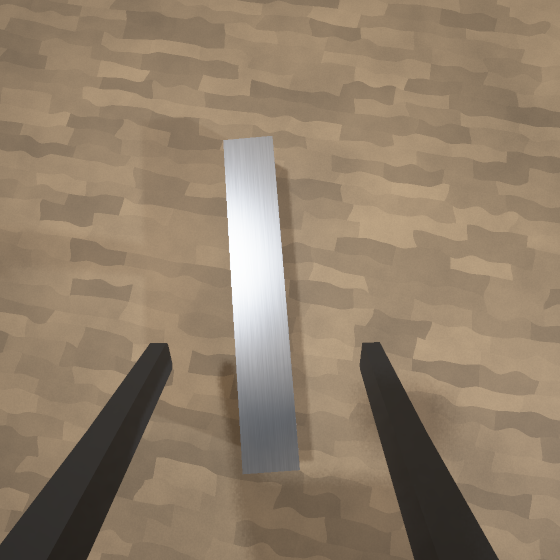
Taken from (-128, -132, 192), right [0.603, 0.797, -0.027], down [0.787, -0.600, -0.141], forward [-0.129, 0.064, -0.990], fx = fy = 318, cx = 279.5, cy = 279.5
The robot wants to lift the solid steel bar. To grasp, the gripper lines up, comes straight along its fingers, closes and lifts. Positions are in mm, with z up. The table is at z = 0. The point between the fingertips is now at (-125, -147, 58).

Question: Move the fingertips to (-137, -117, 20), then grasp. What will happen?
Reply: It's held firmly, and lifts cleanly.
